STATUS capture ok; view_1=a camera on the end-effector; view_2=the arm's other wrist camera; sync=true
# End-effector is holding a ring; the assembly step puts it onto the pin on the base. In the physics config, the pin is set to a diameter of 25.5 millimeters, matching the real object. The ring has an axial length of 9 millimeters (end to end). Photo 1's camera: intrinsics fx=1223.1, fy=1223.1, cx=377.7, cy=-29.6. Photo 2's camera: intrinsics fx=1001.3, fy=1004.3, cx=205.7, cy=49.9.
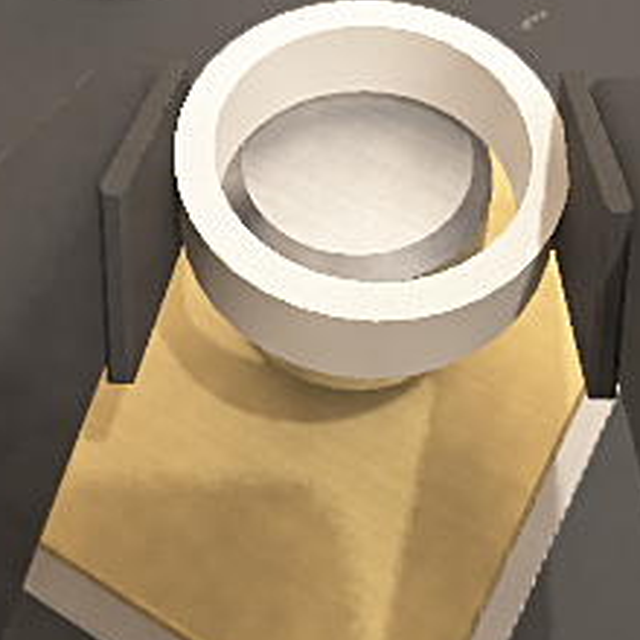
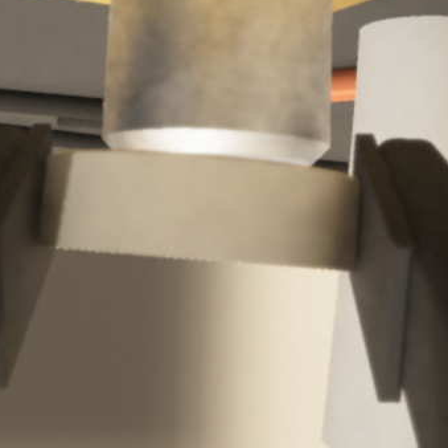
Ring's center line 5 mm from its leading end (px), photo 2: [199, 217]
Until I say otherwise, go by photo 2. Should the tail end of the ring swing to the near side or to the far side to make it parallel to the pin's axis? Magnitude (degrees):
Far side, 1 degree
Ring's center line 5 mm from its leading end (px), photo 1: [370, 172]
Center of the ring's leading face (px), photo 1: [367, 206]
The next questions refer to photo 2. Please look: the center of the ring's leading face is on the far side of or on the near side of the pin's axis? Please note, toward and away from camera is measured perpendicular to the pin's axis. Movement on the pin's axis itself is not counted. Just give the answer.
Near side
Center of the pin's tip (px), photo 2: [215, 161]
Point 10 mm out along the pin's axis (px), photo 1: [358, 84]
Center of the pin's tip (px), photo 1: [357, 155]
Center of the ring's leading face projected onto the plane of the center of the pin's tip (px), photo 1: [367, 216]
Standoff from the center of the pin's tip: 1.5 mm
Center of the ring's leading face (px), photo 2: [203, 169]
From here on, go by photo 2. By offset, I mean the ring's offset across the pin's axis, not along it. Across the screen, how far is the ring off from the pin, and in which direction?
1.2 mm to the left
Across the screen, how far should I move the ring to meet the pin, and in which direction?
1.2 mm to the right
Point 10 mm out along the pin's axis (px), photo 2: [211, 252]
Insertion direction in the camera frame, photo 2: [0.04, -0.98, 0.19]
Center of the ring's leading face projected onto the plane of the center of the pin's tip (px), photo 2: [204, 155]
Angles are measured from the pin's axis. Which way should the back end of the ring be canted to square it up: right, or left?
It should be canted right.
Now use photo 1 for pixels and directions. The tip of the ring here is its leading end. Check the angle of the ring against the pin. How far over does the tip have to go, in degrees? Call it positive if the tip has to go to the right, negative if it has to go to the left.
+2°
